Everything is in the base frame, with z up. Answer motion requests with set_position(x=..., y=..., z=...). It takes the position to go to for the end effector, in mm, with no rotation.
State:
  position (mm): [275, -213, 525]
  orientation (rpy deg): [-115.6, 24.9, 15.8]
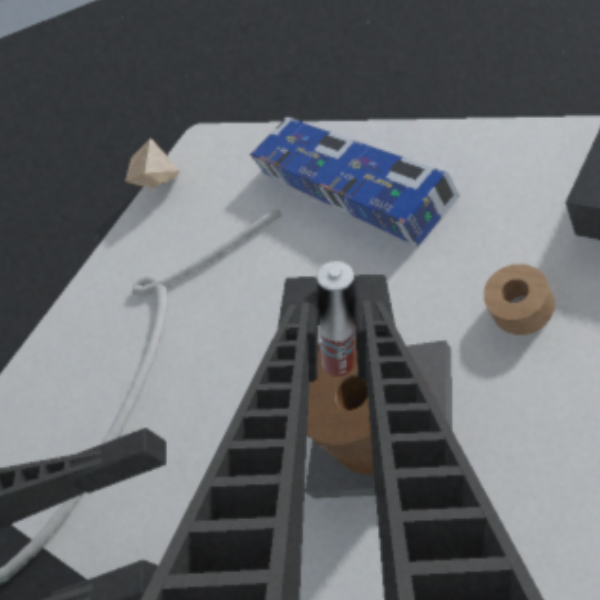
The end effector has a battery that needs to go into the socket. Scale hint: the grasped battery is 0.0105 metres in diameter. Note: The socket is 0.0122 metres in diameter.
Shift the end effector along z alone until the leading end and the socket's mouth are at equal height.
set_position(x=275, y=-213, z=508)

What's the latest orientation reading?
[-115.6, 24.9, 15.8]
